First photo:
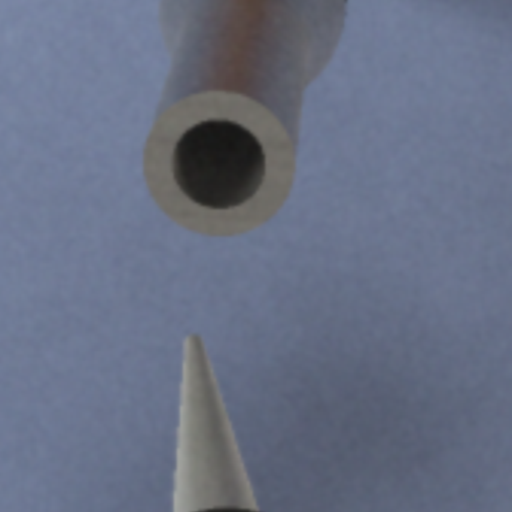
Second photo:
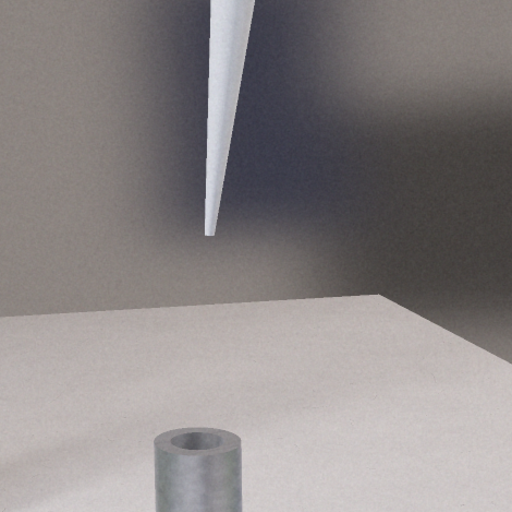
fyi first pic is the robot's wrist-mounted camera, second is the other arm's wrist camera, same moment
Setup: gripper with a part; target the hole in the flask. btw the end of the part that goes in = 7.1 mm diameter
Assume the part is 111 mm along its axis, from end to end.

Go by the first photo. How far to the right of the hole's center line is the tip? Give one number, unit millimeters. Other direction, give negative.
1.0

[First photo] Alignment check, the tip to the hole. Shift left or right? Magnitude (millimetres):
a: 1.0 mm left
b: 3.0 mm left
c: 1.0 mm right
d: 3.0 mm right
a

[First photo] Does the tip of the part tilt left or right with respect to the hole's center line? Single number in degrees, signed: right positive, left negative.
-7

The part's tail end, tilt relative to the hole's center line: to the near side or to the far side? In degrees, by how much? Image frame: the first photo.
0 degrees

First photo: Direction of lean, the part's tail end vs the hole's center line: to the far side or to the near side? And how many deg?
0 degrees

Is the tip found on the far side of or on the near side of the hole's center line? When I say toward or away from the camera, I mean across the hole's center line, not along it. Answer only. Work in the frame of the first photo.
far side

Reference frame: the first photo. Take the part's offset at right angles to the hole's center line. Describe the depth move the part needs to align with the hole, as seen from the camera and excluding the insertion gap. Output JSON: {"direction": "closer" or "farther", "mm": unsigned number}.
{"direction": "closer", "mm": 4.2}
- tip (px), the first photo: [194, 342]
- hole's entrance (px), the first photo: [218, 164]
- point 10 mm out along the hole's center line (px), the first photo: [211, 198]
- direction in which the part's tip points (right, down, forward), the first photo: [0.00, -0.23, 0.97]
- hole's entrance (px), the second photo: [197, 440]
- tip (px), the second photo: [209, 235]
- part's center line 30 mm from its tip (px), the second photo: [229, 28]
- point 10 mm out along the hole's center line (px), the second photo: [196, 379]
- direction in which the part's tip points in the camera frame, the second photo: [-0.09, 0.99, 0.13]
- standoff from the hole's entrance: 32.8 mm
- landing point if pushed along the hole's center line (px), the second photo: [212, 448]
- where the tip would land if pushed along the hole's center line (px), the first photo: [220, 209]

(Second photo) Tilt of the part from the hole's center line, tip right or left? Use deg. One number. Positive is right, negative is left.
-7

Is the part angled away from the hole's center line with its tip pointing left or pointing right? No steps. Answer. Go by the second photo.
left

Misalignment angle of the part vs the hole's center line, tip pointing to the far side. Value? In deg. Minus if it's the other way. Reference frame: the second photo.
-2

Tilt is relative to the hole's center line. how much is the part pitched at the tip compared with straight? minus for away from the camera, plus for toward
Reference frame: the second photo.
+2°

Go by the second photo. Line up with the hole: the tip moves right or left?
left

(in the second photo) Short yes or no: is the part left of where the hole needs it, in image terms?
No
